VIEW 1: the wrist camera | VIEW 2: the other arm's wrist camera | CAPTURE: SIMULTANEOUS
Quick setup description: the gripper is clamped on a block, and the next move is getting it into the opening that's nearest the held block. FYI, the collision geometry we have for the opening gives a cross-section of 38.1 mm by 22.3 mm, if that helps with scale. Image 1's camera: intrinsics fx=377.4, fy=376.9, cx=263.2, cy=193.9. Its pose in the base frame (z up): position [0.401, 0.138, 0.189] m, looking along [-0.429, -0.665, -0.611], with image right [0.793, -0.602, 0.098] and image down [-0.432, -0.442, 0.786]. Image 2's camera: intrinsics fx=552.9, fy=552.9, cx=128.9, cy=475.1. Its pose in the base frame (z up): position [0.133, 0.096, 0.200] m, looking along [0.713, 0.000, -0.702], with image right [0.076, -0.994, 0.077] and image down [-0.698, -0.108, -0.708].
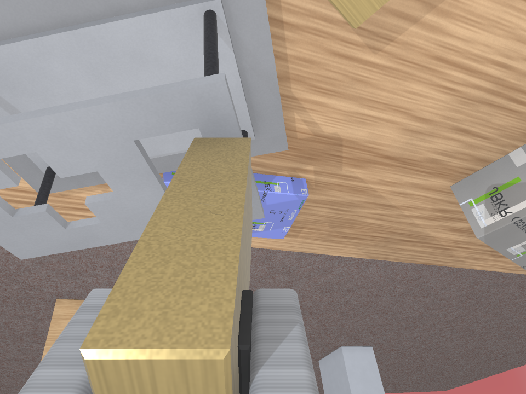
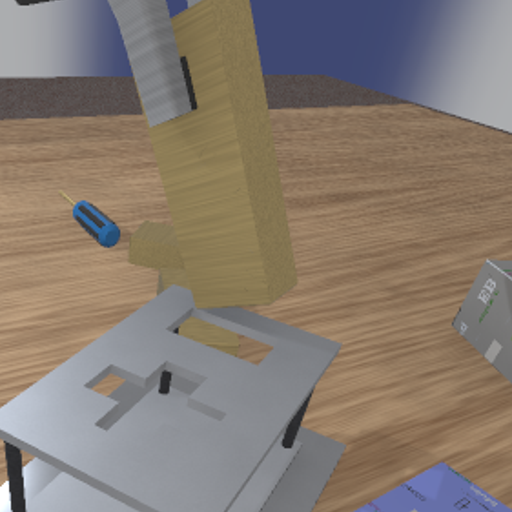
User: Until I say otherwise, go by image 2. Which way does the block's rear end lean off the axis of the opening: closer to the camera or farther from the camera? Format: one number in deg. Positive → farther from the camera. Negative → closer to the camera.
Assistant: 8.0

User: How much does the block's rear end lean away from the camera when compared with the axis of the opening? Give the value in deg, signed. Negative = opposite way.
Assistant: 8.0

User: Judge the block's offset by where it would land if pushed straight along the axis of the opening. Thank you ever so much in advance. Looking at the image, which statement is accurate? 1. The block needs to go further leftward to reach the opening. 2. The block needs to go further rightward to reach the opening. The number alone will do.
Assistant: 1

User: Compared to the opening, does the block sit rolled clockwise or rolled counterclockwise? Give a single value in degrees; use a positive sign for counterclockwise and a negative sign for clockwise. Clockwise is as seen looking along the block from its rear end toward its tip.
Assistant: -10.4

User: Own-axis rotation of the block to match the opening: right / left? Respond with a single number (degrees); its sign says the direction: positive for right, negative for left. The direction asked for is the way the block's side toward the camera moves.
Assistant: 10.4

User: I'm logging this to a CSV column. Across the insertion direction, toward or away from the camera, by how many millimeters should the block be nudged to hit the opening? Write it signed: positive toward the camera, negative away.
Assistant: 14.1

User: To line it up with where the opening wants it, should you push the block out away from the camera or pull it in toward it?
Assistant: Pull in

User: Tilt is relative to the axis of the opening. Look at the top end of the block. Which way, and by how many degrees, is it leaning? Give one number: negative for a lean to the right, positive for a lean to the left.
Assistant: +25.5°

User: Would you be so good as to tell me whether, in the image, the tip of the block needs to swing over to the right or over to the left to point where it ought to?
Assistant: It needs to swing 25.5° over to the left.

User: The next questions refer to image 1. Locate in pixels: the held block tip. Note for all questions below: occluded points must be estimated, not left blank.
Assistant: [225, 183]

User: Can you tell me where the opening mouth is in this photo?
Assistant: [184, 171]

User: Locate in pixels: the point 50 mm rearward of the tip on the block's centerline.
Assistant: [205, 272]

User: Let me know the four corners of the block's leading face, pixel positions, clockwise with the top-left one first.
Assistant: [197, 139], [248, 139], [250, 224], [204, 224]

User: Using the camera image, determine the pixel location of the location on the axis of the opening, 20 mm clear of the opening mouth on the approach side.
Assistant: [182, 215]

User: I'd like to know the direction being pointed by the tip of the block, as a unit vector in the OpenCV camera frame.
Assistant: [0.00, -0.44, 0.90]

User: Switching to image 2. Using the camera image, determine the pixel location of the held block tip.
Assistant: [245, 298]

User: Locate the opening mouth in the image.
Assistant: [223, 334]

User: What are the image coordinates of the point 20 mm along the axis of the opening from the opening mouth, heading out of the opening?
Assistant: [234, 284]

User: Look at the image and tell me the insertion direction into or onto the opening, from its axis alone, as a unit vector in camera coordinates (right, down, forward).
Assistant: [-0.08, 0.71, 0.70]

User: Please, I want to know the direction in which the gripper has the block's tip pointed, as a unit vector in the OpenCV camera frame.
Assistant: [0.32, 0.81, 0.49]

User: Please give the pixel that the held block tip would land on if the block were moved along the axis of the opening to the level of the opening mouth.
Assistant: [240, 319]

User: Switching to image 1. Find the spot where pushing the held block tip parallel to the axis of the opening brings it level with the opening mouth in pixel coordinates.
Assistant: [224, 164]

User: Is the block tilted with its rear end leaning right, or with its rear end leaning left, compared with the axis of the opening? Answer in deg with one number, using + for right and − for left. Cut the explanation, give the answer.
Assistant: -8.1

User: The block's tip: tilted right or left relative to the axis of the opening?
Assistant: right
